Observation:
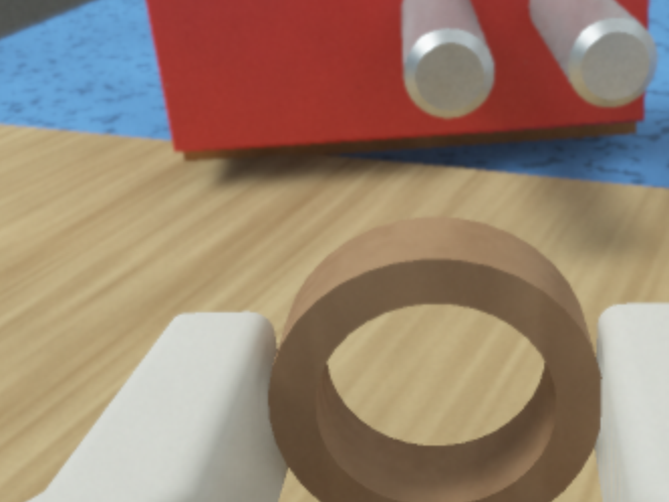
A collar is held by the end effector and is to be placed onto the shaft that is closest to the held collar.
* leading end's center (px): (436, 355)
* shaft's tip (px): (449, 77)
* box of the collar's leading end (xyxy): [283, 215, 587, 477]
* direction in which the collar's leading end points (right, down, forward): [-0.01, -0.43, 0.90]
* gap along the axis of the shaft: 82.9 mm
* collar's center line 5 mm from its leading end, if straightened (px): (439, 392)
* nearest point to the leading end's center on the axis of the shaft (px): (508, 363)
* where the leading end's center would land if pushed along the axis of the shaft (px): (414, 72)

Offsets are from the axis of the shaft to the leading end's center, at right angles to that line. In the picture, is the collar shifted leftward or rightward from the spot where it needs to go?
It's shifted leftward.

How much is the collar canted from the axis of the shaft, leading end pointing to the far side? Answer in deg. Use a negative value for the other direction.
1.3

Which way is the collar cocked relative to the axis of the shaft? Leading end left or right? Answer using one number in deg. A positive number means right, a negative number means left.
2.2

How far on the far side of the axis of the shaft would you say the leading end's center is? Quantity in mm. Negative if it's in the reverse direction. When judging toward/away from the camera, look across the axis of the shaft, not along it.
-1.6

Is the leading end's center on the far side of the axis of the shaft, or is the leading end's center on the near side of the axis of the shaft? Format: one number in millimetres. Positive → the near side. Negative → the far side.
1.6
